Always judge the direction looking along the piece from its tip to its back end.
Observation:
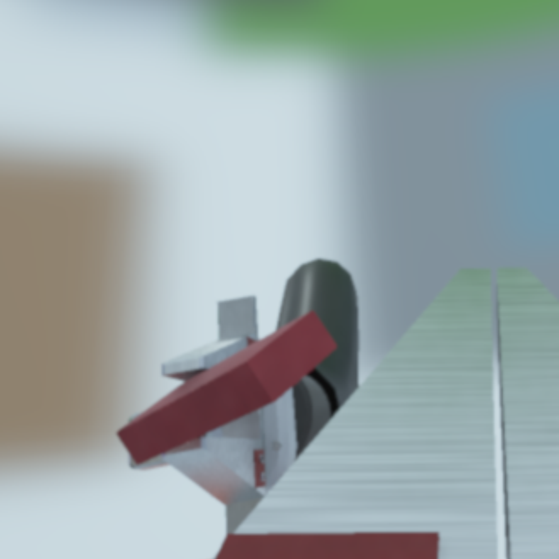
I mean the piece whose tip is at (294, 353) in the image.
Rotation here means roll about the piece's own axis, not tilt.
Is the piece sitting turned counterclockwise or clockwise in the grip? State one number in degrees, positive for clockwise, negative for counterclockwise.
-32

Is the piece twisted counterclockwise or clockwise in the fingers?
counterclockwise
